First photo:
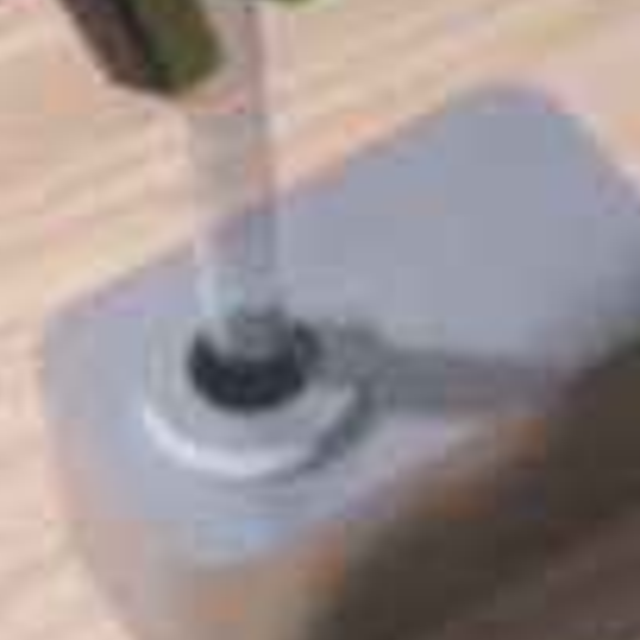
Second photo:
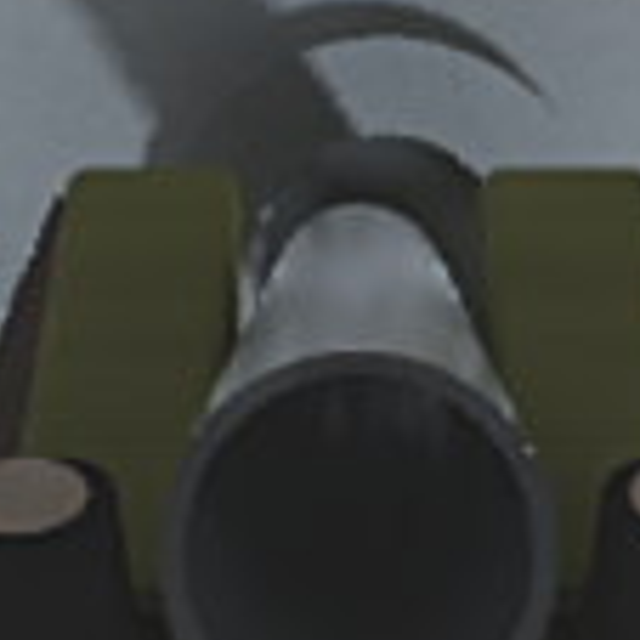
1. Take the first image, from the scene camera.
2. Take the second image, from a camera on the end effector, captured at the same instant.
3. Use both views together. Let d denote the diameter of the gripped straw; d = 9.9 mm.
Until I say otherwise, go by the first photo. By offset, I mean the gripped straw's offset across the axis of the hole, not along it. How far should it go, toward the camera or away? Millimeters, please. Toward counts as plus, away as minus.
+1.8 mm
